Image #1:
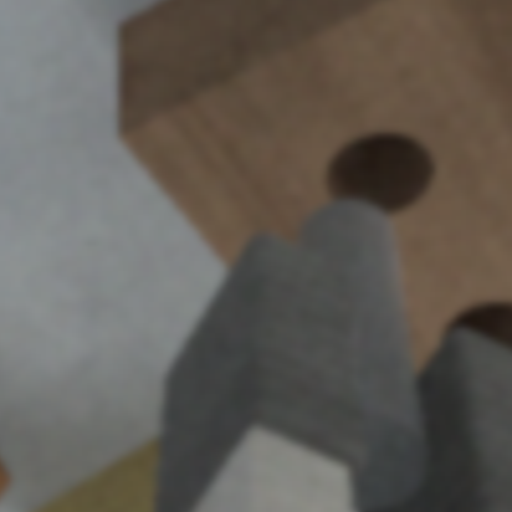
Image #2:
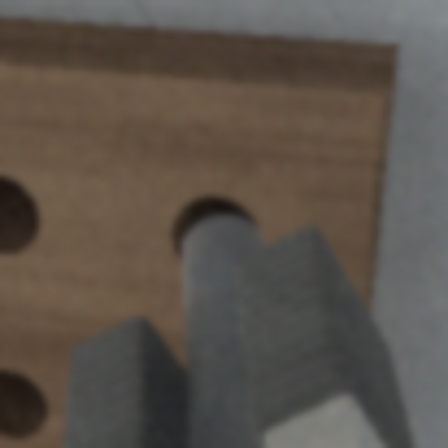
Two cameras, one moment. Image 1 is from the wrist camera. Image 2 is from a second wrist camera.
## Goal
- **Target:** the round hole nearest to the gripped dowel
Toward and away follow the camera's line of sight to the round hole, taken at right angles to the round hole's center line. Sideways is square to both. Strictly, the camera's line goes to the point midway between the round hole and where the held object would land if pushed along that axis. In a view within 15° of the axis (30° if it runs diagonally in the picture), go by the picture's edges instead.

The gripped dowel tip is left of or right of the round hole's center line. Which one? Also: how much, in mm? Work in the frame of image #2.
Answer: 1.6 mm right
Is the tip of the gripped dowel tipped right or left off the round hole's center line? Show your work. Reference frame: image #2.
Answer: Tip at [224, 253]
30 mm back along its center line: [238, 411]
If it were straight, that would be at [160, 388]
The difference has a component of 80.0 px right
At about 10.62 px/mm, that's 80.0 / 10.62 = 7.5 mm
Its rear end leans asin(7.5 / 30) = 14° that way, so its tip points left
Answer: Left
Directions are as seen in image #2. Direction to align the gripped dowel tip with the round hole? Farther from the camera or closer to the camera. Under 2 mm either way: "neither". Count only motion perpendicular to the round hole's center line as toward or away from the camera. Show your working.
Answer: Image #2: tip at [224, 253], round hole at [215, 238]
Image #1: tip at [346, 244], round hole at [379, 175]
Let g be the gap along the axis, d the offset away from image #2's camera, and s the offset to the right in image #2
s ≈ 1.6 mm
In image #2 it looks 1.0 mm out along the axis: 0.45 g + 0.89 d - 0.01 s = 1.0
In image #1 it looks 5.7 mm out along the axis: 0.66 g + 0.03 d - 0.75 s = 5.7
Solving: g = 10.6 mm, d = -4.2 mm
Answer: Farther
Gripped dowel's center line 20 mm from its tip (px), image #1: [356, 359]
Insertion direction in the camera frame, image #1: [-0.04, -0.77, 0.63]
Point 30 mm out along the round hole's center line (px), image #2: [156, 360]
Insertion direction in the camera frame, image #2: [0.27, -0.52, 0.81]
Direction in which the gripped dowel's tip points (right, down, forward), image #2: [0.03, -0.60, 0.80]
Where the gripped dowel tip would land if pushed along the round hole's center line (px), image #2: [242, 214]
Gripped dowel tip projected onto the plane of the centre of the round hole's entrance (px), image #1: [335, 170]
